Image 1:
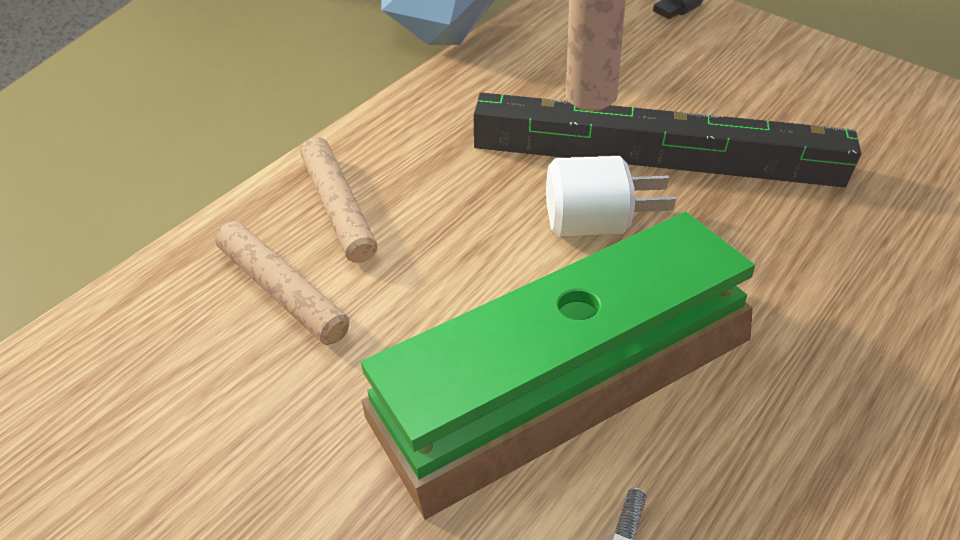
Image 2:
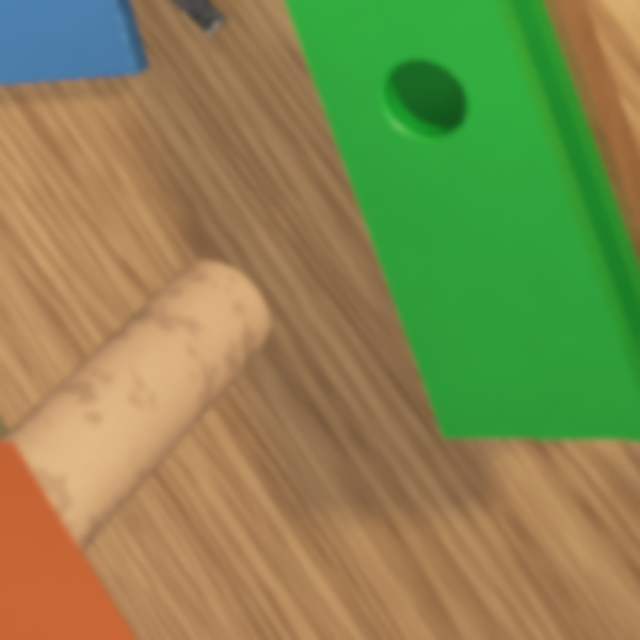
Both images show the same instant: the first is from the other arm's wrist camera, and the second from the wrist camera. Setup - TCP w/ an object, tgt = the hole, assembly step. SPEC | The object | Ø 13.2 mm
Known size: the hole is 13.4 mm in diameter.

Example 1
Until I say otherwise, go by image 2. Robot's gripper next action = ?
It's lined up and straight, so push it straight in.
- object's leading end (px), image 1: (591, 101)
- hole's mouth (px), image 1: (578, 303)
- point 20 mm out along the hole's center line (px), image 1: (581, 258)
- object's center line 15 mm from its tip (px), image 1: (594, 47)
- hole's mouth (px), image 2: (423, 100)
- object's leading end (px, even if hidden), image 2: (225, 304)
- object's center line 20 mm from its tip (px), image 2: (149, 382)
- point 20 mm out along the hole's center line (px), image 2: (380, 144)
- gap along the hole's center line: 75 mm
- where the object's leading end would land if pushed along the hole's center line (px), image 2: (423, 100)
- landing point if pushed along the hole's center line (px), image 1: (579, 303)
